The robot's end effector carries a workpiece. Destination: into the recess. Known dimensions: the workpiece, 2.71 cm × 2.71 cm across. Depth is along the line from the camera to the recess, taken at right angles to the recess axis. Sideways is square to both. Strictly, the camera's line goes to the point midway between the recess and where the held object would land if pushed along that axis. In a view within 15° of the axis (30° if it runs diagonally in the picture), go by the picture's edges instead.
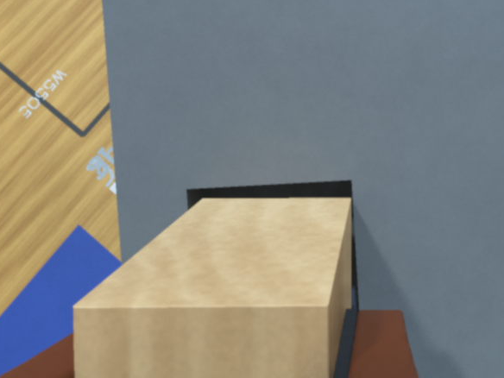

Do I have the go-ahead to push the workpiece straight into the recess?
No. Twist the workpiece 3° counterclockwise, as seen from its back end. Then slide it straight in.
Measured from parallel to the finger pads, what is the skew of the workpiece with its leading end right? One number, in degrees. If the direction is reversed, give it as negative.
-1
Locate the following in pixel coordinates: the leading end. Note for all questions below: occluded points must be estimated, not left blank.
(277, 270)
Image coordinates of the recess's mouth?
(274, 266)
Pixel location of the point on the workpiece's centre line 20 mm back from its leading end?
(250, 328)
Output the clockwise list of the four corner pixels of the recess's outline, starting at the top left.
(186, 189), (351, 179), (361, 342), (197, 351)
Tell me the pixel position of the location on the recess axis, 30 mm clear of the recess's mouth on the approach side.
(223, 361)
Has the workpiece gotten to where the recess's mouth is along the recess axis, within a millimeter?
yes
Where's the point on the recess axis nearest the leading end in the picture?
(273, 266)
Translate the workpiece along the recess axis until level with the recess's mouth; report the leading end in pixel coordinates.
(278, 270)
